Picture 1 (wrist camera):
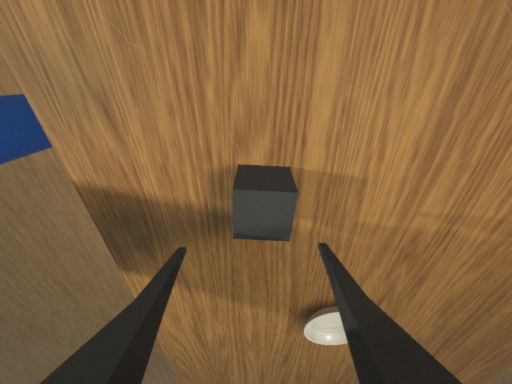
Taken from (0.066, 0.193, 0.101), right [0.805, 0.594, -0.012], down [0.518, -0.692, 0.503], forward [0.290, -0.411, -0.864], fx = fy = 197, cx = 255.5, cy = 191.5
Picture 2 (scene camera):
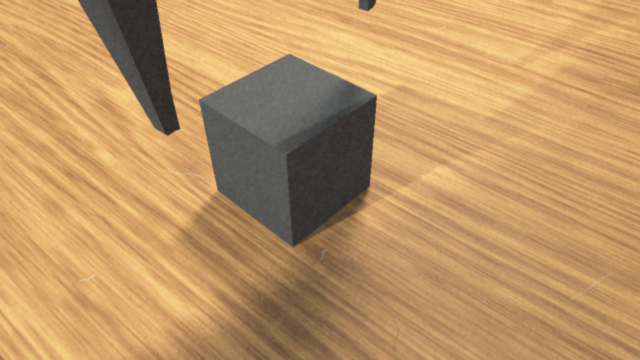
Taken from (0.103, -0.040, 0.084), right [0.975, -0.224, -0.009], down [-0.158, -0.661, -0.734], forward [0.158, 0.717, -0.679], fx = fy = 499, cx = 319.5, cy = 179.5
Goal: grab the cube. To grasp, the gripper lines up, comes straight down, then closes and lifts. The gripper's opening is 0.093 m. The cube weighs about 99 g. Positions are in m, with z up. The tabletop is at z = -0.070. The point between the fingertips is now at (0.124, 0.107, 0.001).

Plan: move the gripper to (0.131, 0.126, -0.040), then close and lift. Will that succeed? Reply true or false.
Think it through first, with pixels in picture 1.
Open fingertips: (218, 204) and (327, 199)
Their height above the table: 0.030 m
Way in: clear.
The fingers overlap it by 0.017 m from their tips.
Width at the pads: 0.048 m
Once gripped, the pads press on it about 5° from head-on.
Weight: about 99 g
Center of mass: (262, 200), 0.003 m horizontally from the middle of where it's gripped
The pads can hold that.
Answer: true

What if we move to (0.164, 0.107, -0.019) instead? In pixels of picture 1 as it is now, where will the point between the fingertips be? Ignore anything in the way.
(290, 250)

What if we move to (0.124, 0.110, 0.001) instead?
(253, 244)
